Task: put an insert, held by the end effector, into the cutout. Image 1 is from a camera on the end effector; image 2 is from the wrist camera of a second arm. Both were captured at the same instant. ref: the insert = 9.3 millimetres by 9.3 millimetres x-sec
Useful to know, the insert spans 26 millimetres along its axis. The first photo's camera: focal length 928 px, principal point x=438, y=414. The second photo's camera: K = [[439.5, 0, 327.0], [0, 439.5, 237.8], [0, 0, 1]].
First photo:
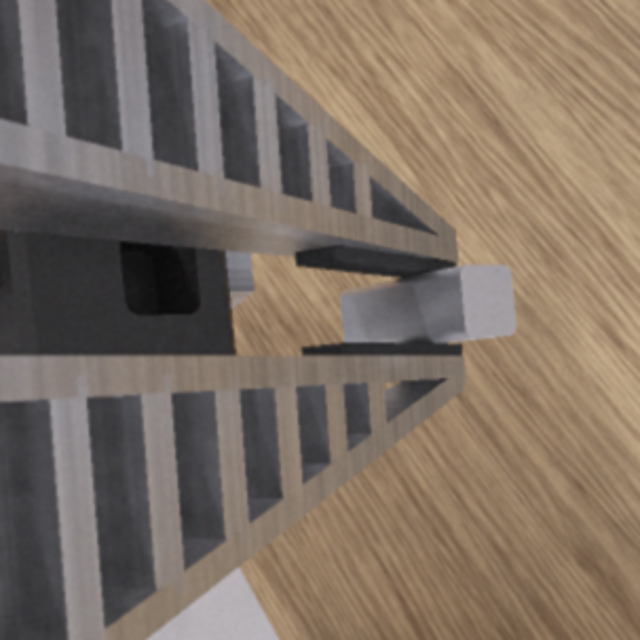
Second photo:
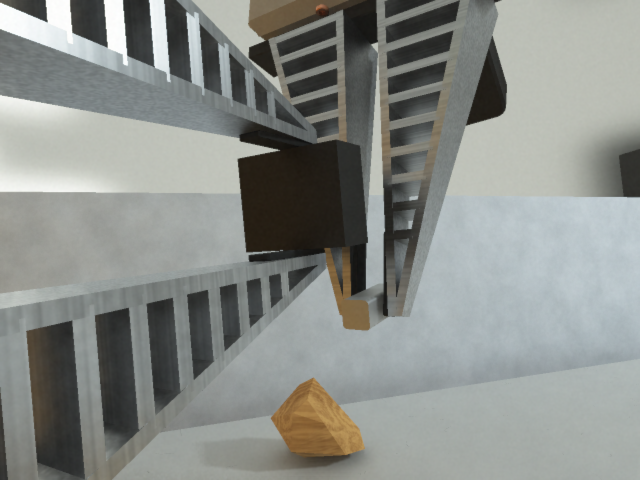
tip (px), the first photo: x=367, y=320
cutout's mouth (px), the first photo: x=161, y=274
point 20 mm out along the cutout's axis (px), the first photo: x=245, y=245
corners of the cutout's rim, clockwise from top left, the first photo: x=117, y=231, x=193, y=235, x=202, y=314, x=126, y=315
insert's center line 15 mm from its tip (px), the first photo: x=434, y=309
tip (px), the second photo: x=355, y=314
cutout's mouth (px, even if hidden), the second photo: x=327, y=210
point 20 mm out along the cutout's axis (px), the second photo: x=355, y=209
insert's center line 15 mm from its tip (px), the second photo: x=375, y=303
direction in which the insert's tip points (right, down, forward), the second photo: [-0.51, 0.10, -0.85]
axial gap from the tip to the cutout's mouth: 0.4 mm
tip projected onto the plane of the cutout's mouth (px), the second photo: x=354, y=315
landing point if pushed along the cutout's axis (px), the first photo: x=366, y=320
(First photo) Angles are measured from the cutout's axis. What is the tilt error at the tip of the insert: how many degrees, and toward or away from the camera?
2° away from the camera
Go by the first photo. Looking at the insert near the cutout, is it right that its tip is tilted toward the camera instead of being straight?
No
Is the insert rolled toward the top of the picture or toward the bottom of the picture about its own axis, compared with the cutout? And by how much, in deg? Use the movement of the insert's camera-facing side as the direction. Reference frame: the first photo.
1 degree down
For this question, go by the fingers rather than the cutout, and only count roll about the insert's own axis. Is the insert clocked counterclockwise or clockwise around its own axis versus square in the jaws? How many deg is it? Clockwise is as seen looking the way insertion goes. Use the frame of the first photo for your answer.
2 degrees counterclockwise
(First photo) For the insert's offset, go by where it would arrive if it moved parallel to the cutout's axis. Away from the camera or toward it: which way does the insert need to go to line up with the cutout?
toward
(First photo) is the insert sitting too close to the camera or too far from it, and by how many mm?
too far from the camera, 30.4 mm
